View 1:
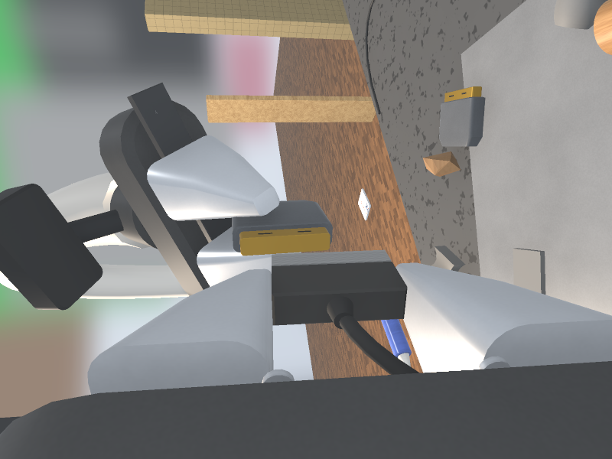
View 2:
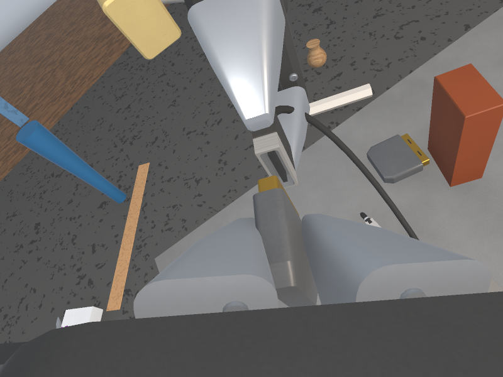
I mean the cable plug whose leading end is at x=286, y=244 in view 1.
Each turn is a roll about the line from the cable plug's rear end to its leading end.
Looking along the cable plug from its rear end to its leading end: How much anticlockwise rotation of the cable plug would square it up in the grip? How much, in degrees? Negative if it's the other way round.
-22
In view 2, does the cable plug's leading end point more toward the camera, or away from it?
Away
